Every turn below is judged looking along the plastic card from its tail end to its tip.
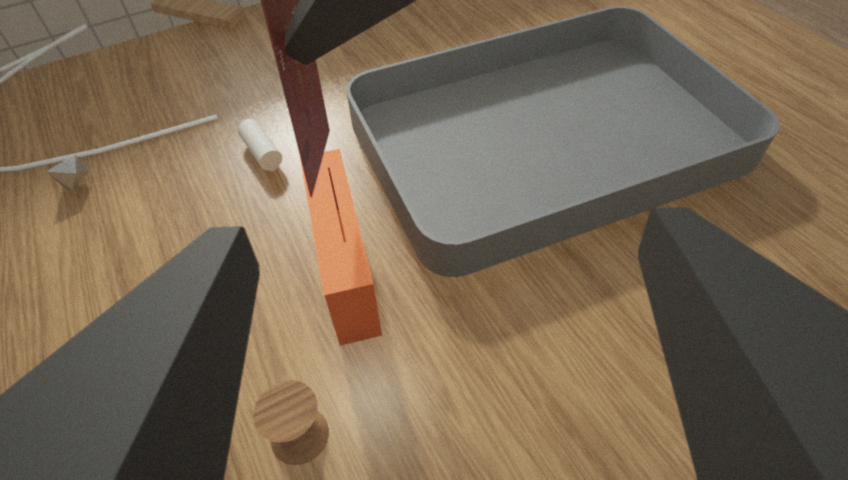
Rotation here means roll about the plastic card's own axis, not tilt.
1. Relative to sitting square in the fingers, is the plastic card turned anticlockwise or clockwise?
Clockwise
